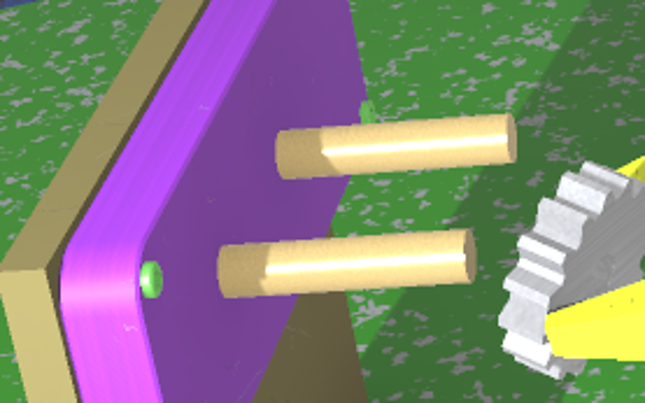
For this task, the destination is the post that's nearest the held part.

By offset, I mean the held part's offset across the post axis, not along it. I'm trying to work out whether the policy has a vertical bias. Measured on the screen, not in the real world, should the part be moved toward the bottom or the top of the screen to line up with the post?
Top

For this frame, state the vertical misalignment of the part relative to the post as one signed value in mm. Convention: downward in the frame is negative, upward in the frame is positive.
-1.8 mm

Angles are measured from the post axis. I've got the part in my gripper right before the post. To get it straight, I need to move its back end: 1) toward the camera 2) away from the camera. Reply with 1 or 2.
2

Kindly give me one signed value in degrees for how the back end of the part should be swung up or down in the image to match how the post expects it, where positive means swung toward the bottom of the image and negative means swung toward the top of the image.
-25°

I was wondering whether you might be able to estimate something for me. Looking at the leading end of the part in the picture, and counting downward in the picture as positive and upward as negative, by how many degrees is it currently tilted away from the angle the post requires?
-25°

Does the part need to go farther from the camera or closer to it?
Closer to the camera, by 2.8 mm.

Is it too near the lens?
No
